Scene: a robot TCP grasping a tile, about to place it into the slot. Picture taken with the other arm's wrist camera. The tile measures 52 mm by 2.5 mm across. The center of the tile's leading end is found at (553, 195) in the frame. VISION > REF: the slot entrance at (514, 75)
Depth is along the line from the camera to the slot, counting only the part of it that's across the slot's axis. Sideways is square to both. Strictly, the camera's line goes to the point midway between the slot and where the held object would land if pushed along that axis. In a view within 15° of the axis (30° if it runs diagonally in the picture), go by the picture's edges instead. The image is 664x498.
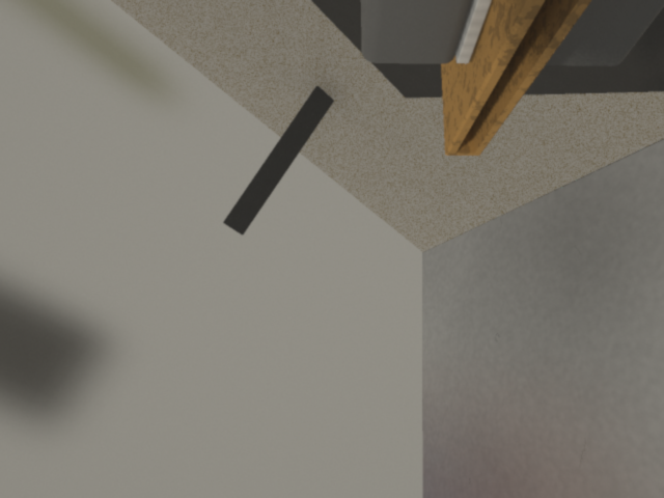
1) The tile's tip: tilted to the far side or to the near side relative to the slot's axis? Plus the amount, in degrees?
far side, 9 degrees
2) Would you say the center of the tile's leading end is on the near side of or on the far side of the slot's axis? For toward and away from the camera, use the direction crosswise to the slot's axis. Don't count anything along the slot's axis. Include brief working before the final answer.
Tip at (553, 195), slot at (514, 75)
Gap along the axis ≈ 15.8 mm
Pushed straight in, it lands at (543, 77)
Its miss has a component of 6.9 px to the far side
Scale that way ≈ 3.79 px/mm
Offset = 6.9 / 3.79 = 1.8 mm
Answer: far side
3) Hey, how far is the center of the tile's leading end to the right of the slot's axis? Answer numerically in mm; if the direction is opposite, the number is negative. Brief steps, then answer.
Tip at (553, 195), slot at (514, 75)
Gap along the axis ≈ 15.8 mm
Pushed straight in, it lands at (543, 77)
Its miss has a component of 28.8 px right
Scale that way ≈ 8.54 px/mm
Offset = 28.8 / 8.54 = 3.4 mm
Answer: +3.4
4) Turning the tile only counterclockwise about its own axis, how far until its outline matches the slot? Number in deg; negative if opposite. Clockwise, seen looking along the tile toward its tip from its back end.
+26
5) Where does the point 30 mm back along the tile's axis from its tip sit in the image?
(578, 461)
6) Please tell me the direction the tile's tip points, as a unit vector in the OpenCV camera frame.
[0.06, -0.94, 0.33]
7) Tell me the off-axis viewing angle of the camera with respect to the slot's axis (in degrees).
62 degrees
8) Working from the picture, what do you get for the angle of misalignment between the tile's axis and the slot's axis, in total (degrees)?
9 degrees
